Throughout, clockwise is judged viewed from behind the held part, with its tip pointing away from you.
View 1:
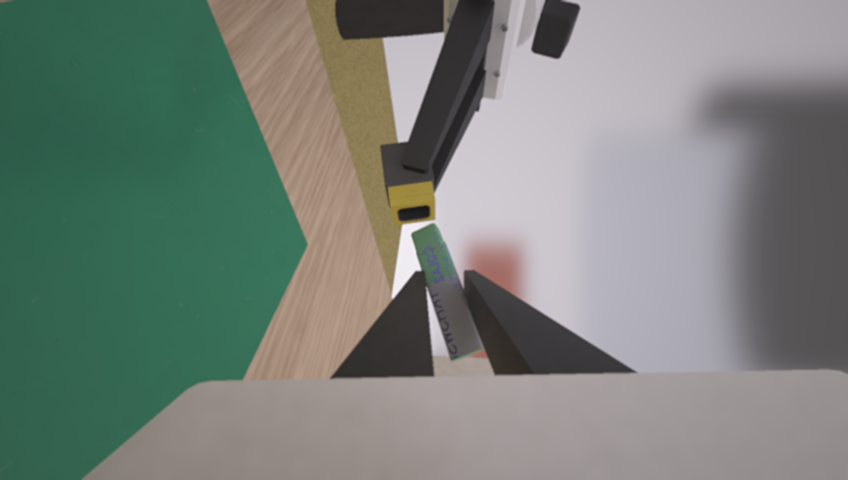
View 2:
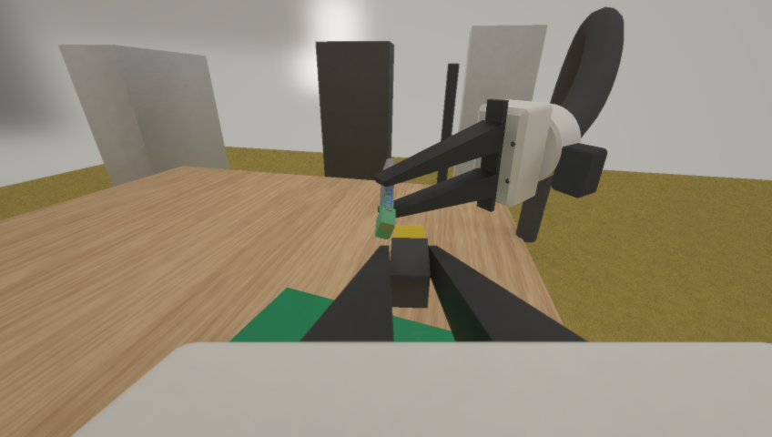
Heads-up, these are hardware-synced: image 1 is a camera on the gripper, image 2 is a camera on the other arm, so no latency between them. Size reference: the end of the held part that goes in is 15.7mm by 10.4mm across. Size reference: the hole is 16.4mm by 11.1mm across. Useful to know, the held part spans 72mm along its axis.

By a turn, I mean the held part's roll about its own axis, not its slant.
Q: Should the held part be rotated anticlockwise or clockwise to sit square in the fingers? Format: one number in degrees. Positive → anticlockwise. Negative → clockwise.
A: -21.4
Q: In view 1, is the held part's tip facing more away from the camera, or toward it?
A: away
